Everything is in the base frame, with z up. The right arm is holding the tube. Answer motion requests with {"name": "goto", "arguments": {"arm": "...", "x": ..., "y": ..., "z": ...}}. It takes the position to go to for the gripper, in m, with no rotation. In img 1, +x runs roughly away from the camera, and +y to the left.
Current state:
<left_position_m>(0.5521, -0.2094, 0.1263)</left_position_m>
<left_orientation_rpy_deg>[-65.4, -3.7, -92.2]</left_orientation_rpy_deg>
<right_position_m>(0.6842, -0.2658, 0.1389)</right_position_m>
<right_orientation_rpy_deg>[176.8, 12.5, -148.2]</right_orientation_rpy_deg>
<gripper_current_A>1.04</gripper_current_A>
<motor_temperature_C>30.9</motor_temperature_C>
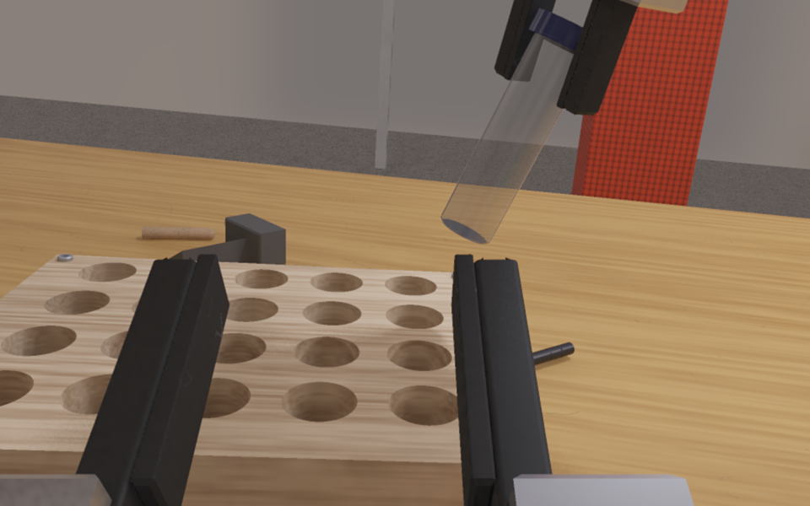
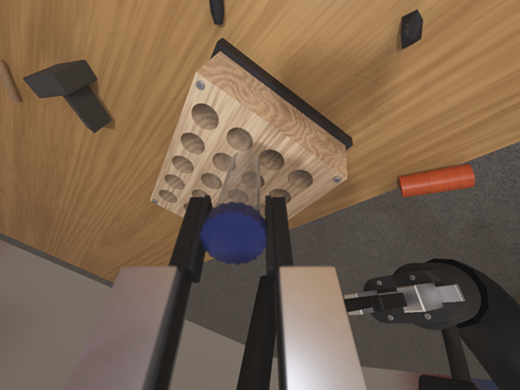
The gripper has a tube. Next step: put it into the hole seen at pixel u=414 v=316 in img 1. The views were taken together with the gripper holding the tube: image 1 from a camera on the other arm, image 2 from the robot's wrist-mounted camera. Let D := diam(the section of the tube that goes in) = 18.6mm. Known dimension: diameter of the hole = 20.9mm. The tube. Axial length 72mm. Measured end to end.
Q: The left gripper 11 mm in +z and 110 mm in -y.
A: {"name": "goto", "arguments": {"arm": "left", "x": 0.5521, "y": -0.3194, "z": 0.1373}}

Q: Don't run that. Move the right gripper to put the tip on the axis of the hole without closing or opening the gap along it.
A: {"name": "goto", "arguments": {"arm": "right", "x": 0.6927, "y": -0.2522, "z": 0.1389}}

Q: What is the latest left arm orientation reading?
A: [-65.4, -3.7, -92.2]
